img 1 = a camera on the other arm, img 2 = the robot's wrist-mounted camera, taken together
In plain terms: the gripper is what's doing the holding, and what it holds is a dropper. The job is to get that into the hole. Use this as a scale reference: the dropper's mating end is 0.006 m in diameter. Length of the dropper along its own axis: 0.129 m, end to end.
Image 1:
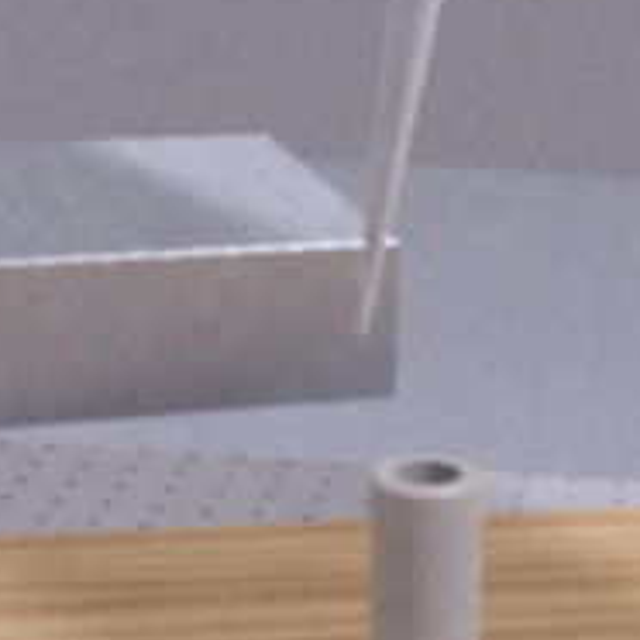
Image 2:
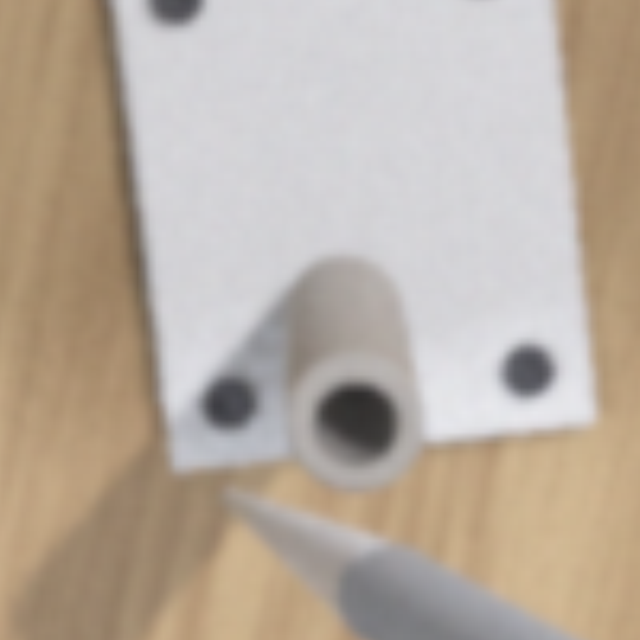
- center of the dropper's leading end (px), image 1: (358, 332)
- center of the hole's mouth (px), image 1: (427, 472)
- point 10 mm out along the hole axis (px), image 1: (429, 369)
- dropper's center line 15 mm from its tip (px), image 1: (383, 184)
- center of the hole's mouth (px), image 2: (356, 423)
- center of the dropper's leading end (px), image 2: (228, 497)
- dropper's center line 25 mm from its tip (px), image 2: (299, 541)
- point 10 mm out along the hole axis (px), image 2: (358, 449)
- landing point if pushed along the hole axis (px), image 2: (230, 468)
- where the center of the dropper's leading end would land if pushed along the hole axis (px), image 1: (358, 444)
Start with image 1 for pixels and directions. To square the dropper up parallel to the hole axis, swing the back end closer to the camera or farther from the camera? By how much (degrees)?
9° farther
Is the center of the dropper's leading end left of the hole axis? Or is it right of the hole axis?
left
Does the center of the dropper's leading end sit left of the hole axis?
yes
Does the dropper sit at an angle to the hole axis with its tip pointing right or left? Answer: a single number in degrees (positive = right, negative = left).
-8
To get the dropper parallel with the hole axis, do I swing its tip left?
no
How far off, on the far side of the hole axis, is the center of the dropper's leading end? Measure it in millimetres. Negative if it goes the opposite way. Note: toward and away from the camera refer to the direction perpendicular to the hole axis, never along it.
7.4
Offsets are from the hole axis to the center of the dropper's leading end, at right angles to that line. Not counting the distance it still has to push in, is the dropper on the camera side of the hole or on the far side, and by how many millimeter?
On the far side, 7.4 mm.
